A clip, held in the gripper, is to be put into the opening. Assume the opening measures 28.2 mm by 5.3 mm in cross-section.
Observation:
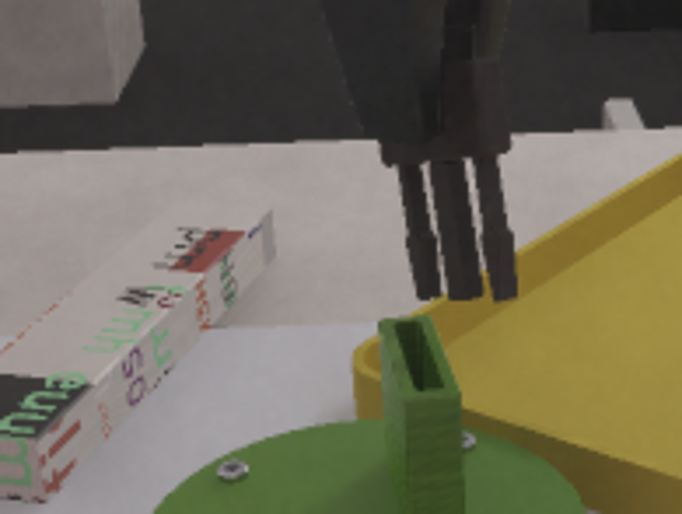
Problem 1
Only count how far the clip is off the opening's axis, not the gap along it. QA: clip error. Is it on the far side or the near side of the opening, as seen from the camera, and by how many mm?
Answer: Far side, 9 mm
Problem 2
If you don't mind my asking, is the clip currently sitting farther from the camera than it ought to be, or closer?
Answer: farther
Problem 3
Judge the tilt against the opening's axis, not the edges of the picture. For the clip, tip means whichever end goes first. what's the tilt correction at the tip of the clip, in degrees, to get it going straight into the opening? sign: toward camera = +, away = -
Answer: -17.8°
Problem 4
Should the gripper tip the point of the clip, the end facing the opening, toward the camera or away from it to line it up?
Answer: Away from it
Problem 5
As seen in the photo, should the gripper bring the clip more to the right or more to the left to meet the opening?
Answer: It should bring it more to the left.
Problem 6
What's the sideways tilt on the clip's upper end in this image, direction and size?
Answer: Left, 6.5°
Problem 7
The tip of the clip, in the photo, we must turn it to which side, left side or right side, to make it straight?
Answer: left
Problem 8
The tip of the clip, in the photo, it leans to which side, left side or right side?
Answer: right
